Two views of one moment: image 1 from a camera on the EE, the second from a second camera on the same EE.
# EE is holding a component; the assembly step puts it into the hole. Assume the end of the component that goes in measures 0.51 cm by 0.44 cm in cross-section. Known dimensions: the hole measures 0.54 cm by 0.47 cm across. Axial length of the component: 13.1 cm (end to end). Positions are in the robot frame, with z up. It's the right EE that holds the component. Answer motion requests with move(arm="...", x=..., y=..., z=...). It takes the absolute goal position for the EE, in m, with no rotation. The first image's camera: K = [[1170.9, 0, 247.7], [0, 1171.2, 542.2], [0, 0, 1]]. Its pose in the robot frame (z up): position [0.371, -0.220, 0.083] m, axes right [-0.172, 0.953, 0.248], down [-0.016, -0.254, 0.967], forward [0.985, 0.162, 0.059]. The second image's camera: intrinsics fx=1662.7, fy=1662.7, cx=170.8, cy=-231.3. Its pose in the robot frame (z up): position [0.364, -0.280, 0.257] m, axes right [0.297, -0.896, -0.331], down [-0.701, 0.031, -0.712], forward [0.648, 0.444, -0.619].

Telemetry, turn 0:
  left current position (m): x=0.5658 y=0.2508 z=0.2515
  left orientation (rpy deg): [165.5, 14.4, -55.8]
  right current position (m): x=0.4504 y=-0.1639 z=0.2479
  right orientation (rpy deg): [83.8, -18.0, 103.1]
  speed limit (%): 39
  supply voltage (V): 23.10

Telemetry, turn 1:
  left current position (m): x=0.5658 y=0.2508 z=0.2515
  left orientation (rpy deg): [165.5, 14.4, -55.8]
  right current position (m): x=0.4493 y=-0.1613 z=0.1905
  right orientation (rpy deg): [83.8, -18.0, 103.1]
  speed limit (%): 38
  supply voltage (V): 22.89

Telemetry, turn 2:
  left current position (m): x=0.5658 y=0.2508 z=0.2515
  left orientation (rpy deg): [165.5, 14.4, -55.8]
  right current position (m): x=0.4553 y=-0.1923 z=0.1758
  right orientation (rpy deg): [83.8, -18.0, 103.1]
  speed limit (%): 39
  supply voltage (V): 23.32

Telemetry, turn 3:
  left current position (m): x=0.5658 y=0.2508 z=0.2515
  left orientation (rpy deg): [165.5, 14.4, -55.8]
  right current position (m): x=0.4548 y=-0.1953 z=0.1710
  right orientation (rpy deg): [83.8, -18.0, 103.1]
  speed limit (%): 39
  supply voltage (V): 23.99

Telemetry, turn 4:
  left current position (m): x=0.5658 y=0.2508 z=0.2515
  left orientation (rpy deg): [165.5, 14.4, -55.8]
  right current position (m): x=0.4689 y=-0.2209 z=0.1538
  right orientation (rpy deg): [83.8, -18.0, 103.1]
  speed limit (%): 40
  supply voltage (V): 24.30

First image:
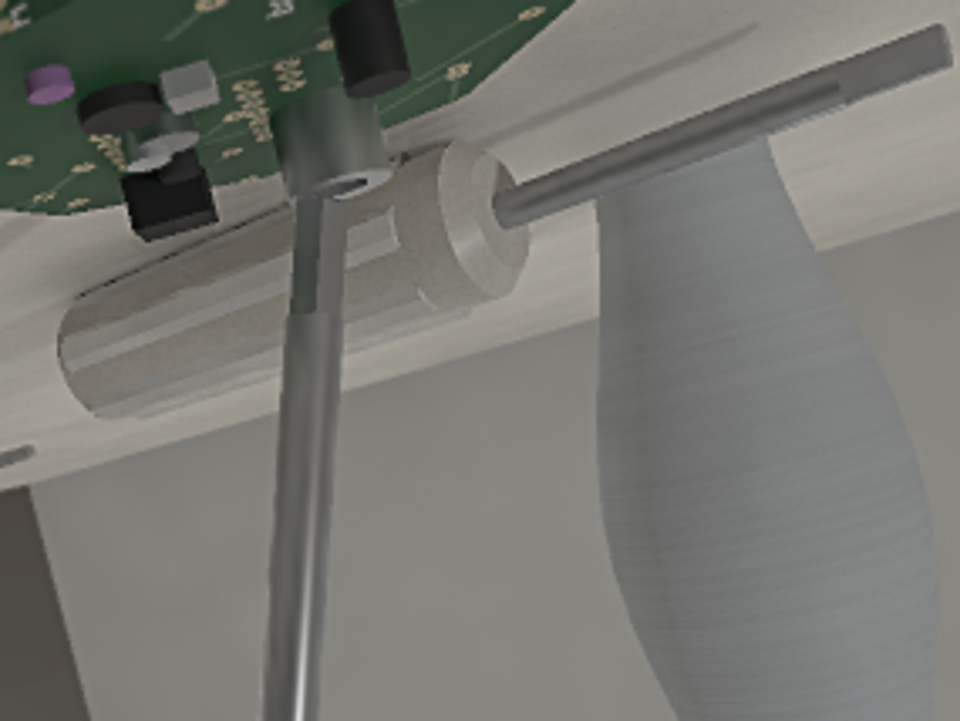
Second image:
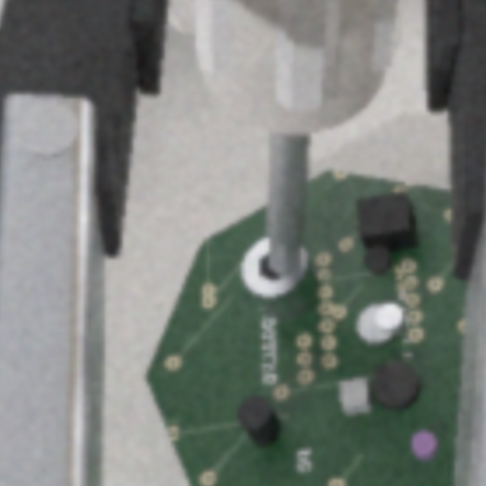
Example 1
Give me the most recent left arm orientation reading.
[165.5, 14.4, -55.8]

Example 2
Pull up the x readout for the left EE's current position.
0.5658

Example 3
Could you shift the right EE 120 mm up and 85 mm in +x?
move(arm="right", x=0.5539, y=-0.2209, z=0.2738)
